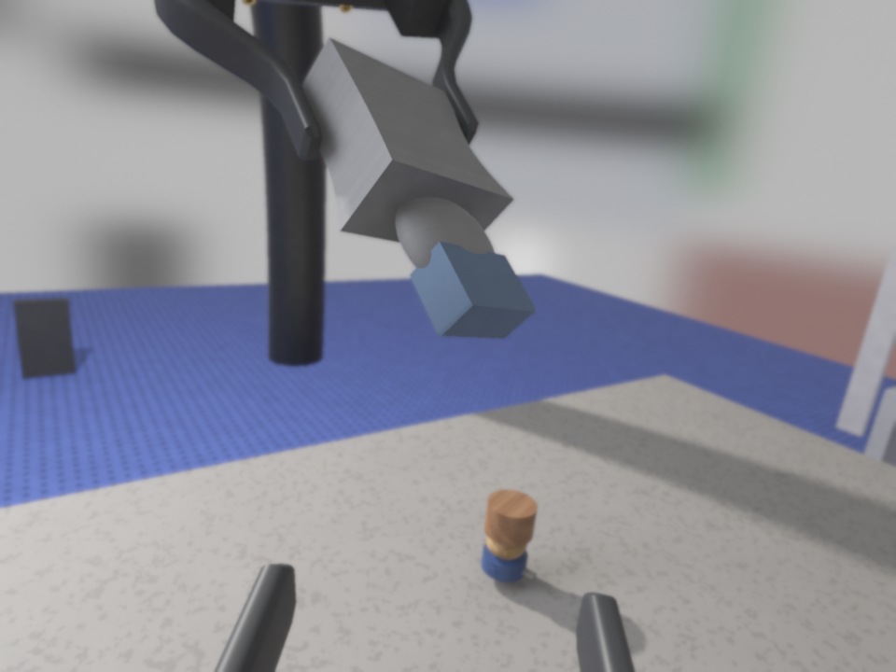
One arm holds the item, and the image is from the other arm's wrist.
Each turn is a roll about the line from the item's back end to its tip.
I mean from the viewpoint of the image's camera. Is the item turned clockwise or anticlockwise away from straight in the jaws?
clockwise
